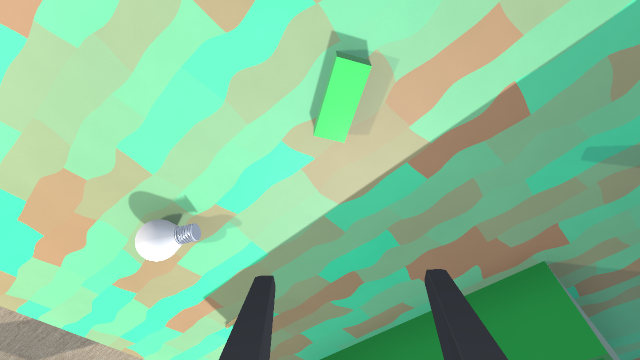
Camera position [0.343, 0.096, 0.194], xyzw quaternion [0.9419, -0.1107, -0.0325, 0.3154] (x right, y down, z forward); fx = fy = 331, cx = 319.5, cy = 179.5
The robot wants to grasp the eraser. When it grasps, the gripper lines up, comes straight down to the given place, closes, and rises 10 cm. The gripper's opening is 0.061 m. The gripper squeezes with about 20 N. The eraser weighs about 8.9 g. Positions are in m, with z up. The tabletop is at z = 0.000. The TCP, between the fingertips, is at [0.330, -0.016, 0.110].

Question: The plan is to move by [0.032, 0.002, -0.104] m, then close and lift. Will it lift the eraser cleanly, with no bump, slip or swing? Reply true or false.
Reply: false
